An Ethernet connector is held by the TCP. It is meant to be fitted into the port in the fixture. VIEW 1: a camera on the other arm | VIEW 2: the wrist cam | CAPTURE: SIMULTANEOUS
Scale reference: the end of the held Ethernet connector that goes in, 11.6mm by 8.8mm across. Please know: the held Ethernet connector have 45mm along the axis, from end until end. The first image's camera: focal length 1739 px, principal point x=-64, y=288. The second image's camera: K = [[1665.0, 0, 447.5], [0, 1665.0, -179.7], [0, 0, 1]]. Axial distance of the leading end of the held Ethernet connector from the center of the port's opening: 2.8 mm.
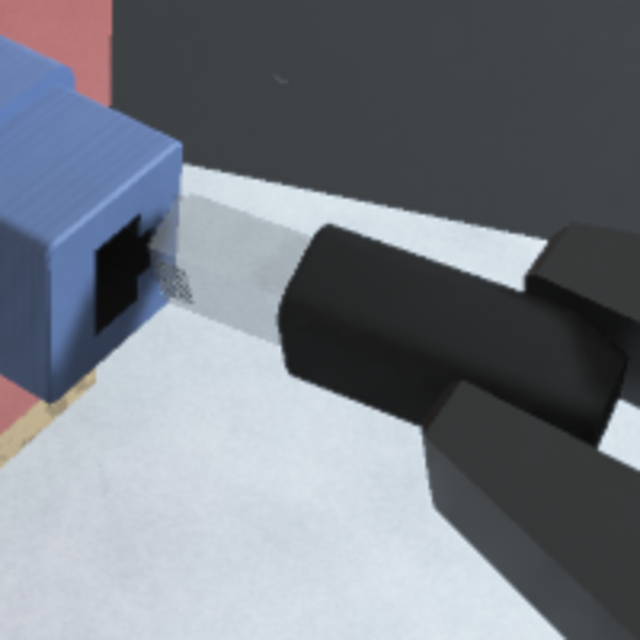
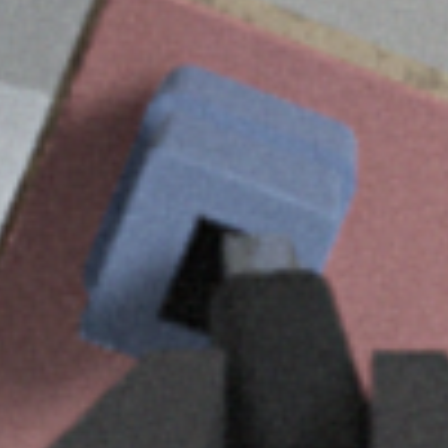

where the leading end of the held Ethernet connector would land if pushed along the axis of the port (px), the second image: x=258, y=275
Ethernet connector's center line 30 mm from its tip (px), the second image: x=288, y=426
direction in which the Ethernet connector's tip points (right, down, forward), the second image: [-0.20, -0.14, 0.97]
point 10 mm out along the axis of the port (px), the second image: x=200, y=313
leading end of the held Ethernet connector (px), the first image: x=168, y=247
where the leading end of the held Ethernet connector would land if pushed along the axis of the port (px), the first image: x=146, y=236
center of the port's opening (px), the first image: x=116, y=276
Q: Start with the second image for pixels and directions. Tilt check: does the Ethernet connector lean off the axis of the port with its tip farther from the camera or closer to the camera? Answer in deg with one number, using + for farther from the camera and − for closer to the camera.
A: -2
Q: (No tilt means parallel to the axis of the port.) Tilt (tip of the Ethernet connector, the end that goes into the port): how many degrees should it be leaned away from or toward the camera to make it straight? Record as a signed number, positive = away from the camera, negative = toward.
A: 2°
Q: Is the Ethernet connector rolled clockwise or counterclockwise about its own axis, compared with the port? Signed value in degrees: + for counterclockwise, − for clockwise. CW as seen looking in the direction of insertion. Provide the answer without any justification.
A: 21
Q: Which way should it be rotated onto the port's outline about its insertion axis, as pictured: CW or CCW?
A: CW
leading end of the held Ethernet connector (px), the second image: x=256, y=285
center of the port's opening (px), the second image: x=208, y=277
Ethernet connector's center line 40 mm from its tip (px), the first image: x=555, y=393
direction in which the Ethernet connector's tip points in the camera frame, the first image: [-0.84, -0.35, 0.42]
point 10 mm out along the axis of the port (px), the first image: x=196, y=319
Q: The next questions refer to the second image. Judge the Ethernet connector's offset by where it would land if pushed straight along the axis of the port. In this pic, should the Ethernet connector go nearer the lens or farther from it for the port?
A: Farther
